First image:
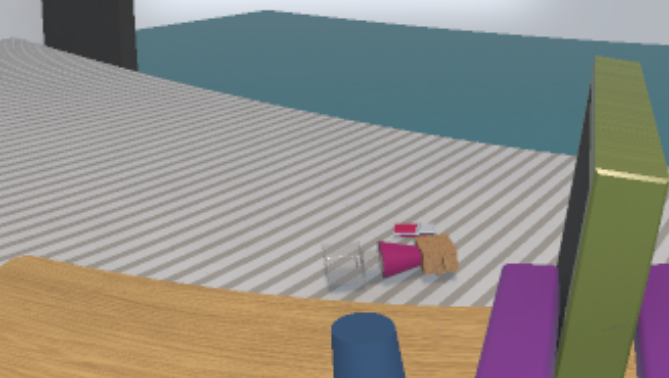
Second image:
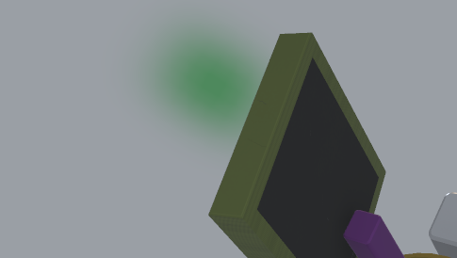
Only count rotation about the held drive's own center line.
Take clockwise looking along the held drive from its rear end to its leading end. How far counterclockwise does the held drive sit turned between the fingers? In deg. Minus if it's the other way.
-10
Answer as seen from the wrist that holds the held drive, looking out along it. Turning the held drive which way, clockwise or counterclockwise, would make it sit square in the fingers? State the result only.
counterclockwise
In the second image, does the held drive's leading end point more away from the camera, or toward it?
toward
